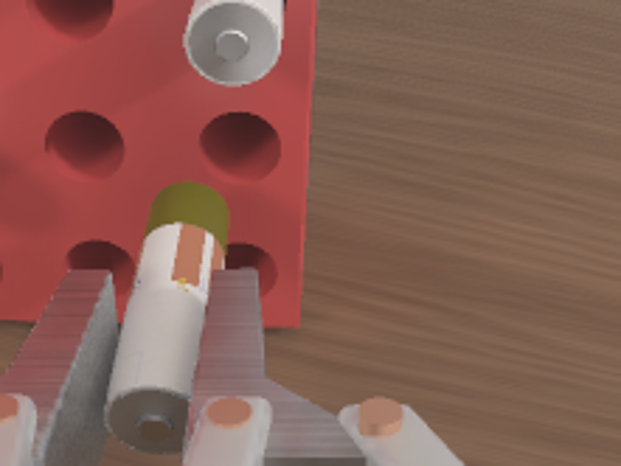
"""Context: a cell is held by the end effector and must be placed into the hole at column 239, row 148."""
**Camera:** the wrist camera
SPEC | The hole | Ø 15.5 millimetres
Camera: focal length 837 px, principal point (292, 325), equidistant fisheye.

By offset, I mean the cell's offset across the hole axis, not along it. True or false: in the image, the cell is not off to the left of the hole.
False
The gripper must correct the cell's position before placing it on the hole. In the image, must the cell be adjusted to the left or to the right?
To the right
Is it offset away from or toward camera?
Away
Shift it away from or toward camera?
Toward
